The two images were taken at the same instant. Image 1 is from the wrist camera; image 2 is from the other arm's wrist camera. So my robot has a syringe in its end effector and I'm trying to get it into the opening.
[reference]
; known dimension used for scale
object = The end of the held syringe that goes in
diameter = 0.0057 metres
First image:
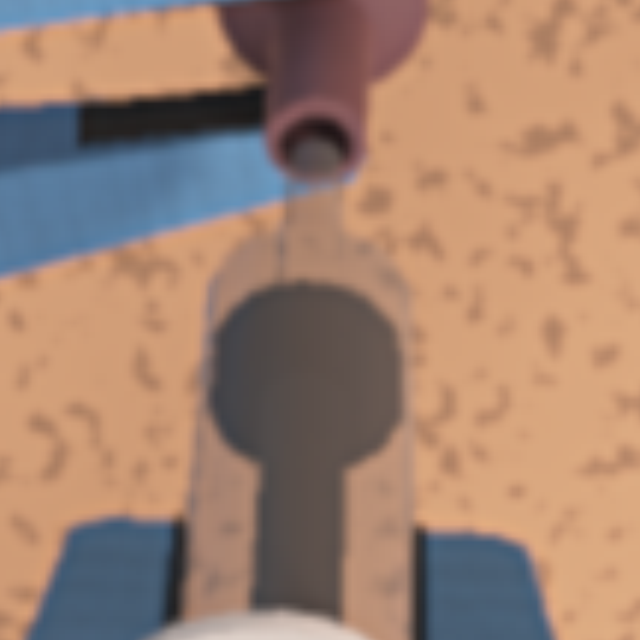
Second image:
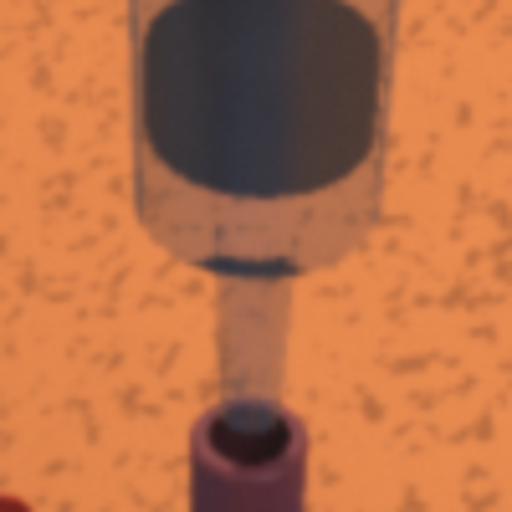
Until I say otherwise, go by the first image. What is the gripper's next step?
It's lined up and straight, so slide it straight in.
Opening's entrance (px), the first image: (316, 145)
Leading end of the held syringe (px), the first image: (315, 162)
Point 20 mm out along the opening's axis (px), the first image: (310, 289)
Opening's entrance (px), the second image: (249, 435)
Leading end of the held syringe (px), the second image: (250, 411)
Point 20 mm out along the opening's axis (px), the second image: (256, 226)
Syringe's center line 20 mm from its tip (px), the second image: (257, 197)
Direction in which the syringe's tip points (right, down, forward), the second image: [-0.03, 0.66, 0.75]
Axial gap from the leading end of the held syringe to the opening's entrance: 2 mm
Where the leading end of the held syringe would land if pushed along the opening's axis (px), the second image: (249, 435)
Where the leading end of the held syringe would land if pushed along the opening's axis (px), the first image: (316, 145)

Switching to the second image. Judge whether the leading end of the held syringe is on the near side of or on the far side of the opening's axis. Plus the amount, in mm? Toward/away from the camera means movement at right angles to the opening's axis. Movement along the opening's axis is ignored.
0 mm
